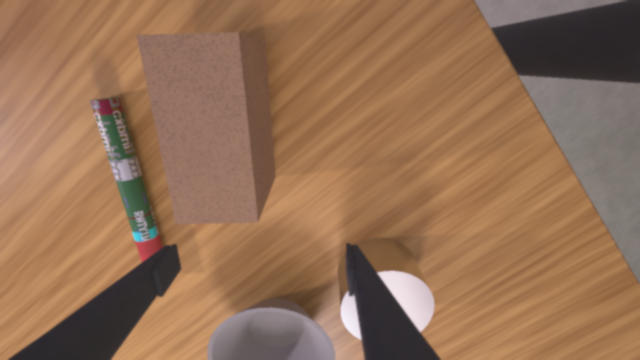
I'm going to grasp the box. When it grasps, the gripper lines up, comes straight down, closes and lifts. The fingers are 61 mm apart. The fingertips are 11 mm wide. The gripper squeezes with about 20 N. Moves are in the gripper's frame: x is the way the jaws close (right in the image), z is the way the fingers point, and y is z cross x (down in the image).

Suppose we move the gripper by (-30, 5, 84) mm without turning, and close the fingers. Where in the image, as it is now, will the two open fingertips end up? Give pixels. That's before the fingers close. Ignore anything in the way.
(189, 185) and (286, 185)

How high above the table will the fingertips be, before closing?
30 mm

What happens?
It's held firmly, and lifts cleanly.

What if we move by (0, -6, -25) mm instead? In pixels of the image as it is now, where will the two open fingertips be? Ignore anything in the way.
(139, 289) and (352, 288)

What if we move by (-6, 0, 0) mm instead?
(163, 256) and (329, 255)

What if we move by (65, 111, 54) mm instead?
(341, 350) and (434, 350)

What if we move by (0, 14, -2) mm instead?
(183, 291) and (345, 290)

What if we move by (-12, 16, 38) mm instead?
(193, 238) and (315, 237)

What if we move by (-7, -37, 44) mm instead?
(191, 131) and (324, 131)

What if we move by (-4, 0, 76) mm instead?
(226, 182) and (329, 181)
